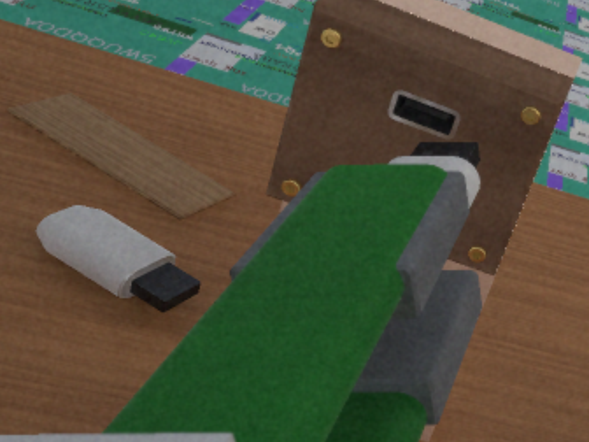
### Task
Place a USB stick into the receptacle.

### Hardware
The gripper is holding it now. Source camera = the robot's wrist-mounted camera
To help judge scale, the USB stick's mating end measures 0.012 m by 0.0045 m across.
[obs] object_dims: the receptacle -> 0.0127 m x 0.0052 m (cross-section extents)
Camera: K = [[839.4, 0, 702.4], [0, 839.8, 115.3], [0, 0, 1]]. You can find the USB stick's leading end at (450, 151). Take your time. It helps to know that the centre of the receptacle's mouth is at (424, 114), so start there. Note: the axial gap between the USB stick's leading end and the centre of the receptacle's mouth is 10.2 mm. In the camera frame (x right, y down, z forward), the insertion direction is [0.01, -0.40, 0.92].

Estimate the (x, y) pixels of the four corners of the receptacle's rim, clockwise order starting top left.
(398, 93), (456, 115), (449, 135), (392, 114)
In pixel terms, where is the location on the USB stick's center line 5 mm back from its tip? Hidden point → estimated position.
(443, 162)
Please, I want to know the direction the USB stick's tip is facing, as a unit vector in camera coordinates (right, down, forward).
[0.01, -0.40, 0.92]
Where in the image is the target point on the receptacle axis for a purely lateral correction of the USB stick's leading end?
(408, 135)
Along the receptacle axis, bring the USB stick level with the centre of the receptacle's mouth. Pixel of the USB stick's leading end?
(463, 130)
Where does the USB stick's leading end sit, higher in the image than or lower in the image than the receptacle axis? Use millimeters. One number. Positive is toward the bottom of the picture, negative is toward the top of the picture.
3.6
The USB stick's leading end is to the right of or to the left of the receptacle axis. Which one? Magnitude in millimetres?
right, 8.0 mm
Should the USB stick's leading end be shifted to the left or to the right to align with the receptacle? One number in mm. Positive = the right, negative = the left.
-8.0
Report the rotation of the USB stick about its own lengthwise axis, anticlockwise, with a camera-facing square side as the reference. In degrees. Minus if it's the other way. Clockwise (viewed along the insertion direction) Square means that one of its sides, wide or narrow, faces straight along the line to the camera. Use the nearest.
35
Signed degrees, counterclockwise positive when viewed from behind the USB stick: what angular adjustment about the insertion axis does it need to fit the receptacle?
-24
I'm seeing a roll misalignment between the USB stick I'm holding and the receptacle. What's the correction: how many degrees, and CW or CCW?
24° CW
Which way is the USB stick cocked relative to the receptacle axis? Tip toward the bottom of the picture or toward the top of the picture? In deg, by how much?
0 degrees
